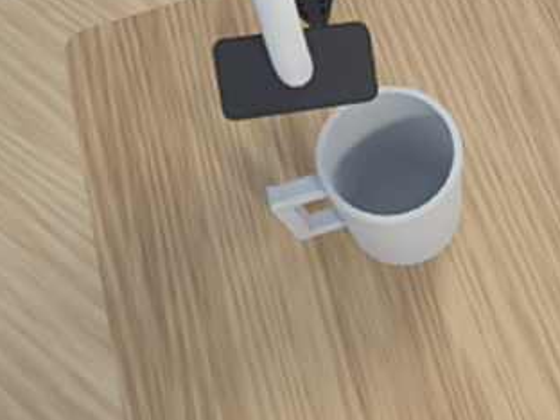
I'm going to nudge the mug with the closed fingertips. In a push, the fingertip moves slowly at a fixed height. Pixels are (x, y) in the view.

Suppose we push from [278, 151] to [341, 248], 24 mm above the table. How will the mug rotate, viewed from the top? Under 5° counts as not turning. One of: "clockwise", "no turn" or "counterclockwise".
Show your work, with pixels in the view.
In the view, it goes mostly down.
The center of mass is at [387, 189]. Projected to the push's height, it's at [390, 200].
The push's line passes left of the center of mass.
Pushing down, left of the center of mass, turns it counterclockwise.
Answer: counterclockwise
